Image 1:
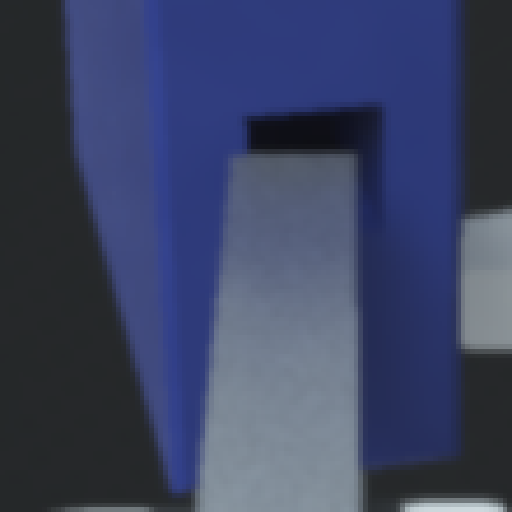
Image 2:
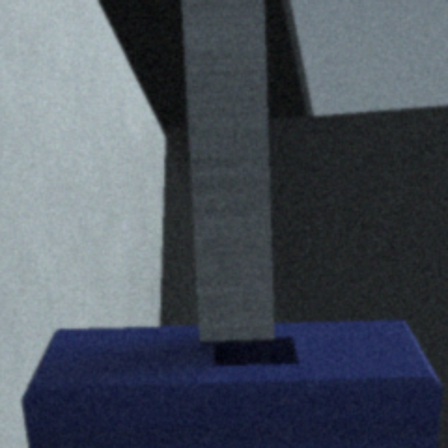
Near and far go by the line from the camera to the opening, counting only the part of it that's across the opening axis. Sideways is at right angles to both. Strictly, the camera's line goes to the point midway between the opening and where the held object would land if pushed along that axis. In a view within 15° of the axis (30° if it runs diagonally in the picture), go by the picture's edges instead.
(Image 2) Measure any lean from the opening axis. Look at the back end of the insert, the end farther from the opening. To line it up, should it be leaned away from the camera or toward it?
Toward it

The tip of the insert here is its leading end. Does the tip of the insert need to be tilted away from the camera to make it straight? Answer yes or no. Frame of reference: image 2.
yes

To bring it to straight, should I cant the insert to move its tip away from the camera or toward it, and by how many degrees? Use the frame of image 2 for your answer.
Tip away from the camera, 12°

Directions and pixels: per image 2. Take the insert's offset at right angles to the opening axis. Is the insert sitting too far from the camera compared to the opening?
Yes

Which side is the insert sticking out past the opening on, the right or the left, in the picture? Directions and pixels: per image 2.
left

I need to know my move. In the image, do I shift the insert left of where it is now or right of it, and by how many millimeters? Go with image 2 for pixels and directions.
Right of it, 1.7 mm

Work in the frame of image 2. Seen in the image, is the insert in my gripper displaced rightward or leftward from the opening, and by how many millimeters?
Leftward, 1.7 mm
